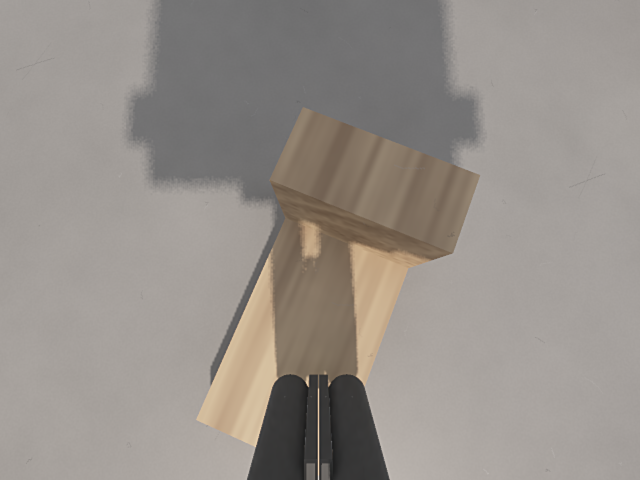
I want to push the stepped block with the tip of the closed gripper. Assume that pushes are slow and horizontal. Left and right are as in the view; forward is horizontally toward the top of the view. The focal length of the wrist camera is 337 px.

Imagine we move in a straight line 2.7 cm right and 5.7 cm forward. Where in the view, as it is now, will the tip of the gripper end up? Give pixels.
[405, 207]

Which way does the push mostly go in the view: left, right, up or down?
up

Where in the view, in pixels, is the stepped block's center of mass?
[333, 274]

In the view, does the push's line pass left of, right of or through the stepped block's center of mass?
Right of it

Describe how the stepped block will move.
It slides, and turns counterclockwise by about 25° (seen from above).
